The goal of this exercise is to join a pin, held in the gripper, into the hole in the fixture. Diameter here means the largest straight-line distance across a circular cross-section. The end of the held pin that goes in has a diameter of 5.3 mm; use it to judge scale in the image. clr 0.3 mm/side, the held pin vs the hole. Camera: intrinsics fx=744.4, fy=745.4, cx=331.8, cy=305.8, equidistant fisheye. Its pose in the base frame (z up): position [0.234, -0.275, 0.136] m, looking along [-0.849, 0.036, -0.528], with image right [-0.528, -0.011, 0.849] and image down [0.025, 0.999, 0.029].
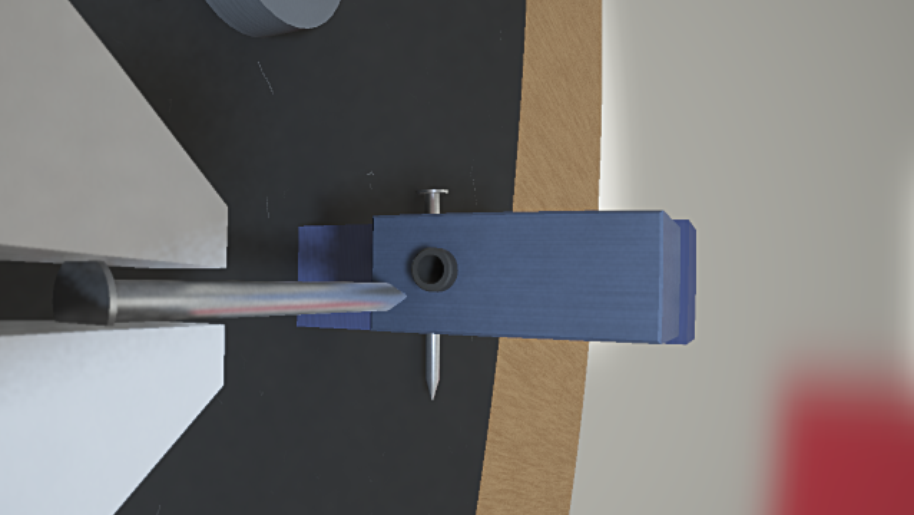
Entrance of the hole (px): (430, 269)
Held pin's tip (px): (404, 296)
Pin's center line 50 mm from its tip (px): (237, 299)
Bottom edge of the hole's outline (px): (429, 284)
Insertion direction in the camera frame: [0.53, -0.01, 0.85]
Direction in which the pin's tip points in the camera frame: [0.57, -0.02, 0.82]

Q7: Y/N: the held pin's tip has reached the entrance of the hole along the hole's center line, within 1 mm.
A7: Yes
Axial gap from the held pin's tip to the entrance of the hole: 0.2 mm
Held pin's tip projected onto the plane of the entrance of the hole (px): (405, 296)

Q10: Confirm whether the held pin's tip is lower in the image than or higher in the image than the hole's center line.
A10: Lower

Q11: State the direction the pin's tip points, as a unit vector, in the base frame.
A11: [-1.00, 0.00, 0.04]

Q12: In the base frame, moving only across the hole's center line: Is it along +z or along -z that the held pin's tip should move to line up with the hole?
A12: +z

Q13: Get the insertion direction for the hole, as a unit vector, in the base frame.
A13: [-1.00, 0.02, 0.00]

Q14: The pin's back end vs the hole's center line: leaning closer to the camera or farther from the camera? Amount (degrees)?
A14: Farther, 3 degrees

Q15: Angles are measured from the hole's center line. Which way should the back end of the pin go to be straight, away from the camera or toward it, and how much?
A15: Toward the camera, 3 degrees.

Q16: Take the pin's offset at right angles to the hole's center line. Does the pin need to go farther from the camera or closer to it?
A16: Closer to the camera, by 5.3 mm.

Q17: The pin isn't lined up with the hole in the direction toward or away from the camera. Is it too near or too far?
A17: Too far

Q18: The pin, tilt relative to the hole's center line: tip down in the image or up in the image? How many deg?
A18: Up, 1 degree

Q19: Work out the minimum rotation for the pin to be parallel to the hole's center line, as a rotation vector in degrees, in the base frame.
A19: [0, -3, -1]
